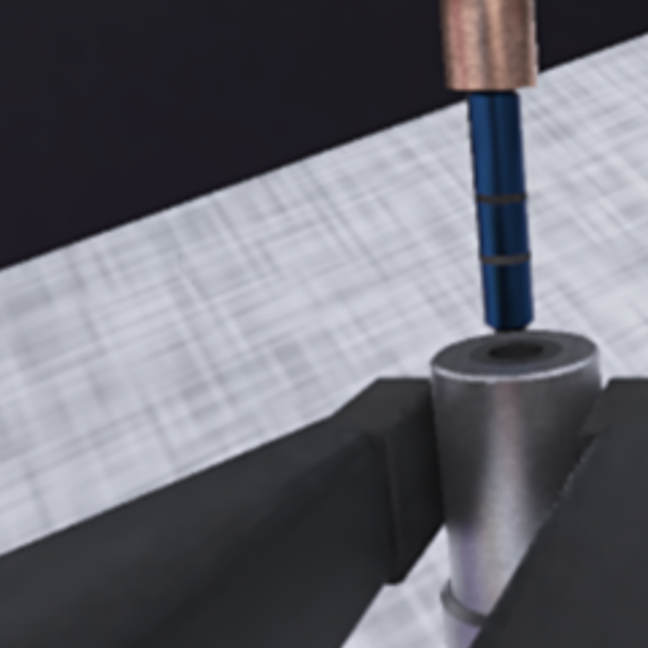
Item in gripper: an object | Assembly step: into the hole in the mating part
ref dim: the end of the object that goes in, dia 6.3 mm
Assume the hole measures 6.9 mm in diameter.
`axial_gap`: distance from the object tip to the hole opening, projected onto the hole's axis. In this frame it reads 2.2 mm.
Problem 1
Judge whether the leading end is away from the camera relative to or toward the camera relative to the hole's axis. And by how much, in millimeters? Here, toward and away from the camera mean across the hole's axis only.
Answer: Away, 3 mm
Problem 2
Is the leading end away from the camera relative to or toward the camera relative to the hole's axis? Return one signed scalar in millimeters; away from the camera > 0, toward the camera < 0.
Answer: 3
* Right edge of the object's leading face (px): (528, 326)
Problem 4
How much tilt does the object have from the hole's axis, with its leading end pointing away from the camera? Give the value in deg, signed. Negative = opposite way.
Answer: 1
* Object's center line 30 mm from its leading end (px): (492, 86)
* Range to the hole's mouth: 12.9 cm
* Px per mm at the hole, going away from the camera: 2.3
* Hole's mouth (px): (516, 351)
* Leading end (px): (510, 327)
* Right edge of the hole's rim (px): (544, 349)
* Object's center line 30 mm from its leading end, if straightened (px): (492, 86)
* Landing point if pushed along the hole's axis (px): (511, 344)
